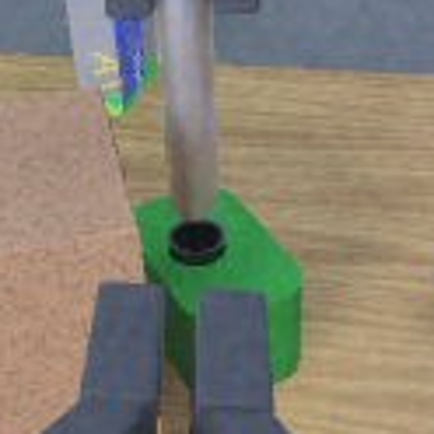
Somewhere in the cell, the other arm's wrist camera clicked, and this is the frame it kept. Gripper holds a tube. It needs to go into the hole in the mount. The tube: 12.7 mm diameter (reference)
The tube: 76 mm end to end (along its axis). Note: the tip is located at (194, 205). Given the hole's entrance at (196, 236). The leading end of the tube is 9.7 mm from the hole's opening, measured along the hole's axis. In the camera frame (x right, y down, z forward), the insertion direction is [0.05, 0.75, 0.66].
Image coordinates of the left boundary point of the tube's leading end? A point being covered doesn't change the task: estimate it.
(170, 206)
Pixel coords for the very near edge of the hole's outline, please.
(197, 251)
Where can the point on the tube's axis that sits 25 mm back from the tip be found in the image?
(189, 118)
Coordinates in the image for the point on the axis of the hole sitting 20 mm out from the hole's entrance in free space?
(192, 171)
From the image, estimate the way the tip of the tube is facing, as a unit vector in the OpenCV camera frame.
[0.05, 0.75, 0.66]
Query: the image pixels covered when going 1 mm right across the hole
3.8
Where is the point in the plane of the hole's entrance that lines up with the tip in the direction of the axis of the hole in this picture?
(196, 236)
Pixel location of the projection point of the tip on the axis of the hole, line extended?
(194, 205)
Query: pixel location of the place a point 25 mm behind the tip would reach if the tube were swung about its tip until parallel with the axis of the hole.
(189, 118)
